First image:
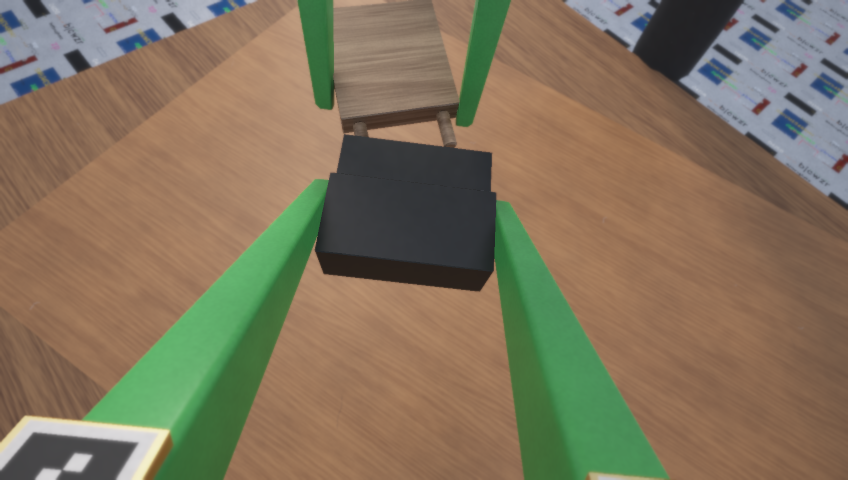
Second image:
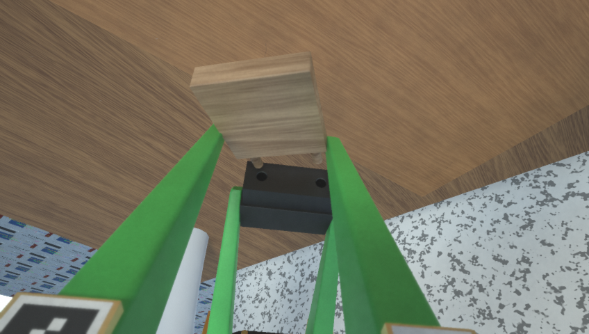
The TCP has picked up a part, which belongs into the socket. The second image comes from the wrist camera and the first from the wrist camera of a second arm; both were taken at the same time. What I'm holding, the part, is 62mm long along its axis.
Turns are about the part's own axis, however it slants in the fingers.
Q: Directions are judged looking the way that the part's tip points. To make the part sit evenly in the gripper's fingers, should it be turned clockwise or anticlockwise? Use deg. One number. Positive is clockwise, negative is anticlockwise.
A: +1

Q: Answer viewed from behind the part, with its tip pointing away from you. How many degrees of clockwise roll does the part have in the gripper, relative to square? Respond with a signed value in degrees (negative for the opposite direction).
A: -1

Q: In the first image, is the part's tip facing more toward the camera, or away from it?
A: Toward
